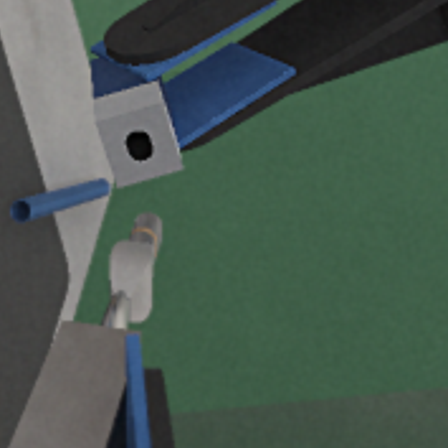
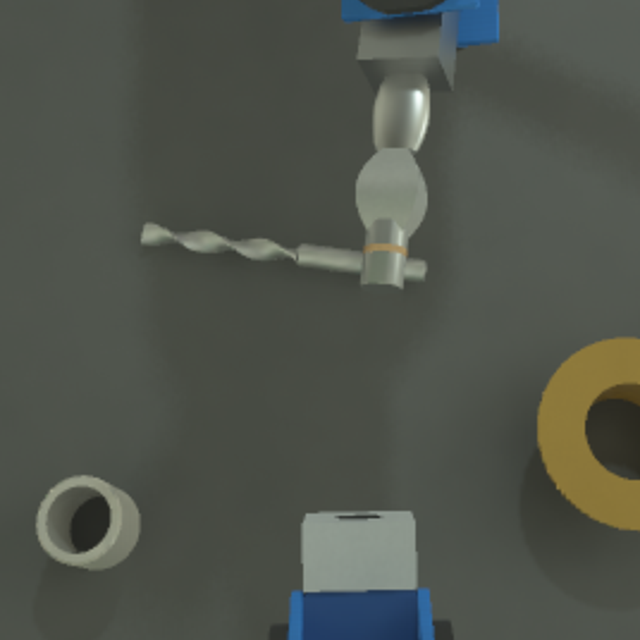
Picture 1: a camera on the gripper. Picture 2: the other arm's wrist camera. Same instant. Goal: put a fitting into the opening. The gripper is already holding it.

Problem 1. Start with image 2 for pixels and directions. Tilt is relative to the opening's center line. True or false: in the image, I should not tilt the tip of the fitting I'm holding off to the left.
True

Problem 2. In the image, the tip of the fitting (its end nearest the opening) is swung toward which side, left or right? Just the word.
left

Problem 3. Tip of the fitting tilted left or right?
Left

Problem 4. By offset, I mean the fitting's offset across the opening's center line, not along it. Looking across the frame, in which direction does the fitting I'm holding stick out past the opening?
To the right.

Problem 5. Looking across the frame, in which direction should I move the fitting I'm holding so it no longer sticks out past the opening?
To the left.

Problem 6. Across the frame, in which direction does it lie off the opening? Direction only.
right

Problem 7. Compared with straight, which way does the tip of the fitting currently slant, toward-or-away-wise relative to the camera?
Toward the camera
